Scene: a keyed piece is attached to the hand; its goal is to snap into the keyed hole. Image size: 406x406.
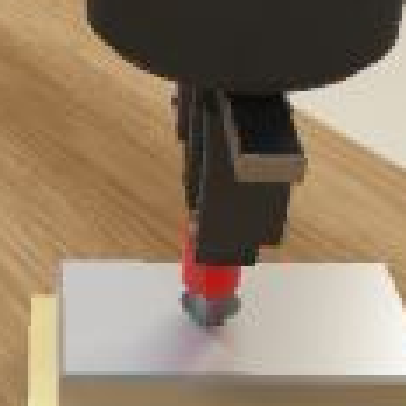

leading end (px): [210, 280]
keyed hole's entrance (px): [210, 300]
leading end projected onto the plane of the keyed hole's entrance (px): [207, 304]

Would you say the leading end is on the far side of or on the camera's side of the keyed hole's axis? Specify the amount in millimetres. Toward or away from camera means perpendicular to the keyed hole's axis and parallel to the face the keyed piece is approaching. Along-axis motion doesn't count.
camera's side, 1.6 mm

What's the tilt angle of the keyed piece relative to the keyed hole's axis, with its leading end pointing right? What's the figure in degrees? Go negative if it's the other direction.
0
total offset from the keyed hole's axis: 1.7 mm
